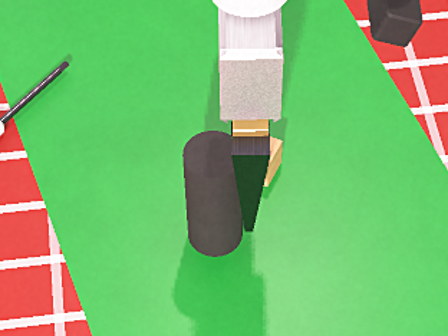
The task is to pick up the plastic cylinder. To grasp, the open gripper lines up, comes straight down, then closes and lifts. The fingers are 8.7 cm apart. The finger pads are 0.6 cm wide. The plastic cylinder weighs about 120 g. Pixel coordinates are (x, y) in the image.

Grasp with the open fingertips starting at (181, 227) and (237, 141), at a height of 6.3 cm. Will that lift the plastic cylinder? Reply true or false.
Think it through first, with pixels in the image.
Way in: clear.
The fingers overlap it by 3.6 cm from their tips.
Width at the pads: 4.1 cm
Once gripped, the pads press on it head-on.
Weight: about 120 g
Center of mass: (214, 195), 0.3 cm horizontally from the middle of where it's gripped
The pads can hold that.
Answer: true
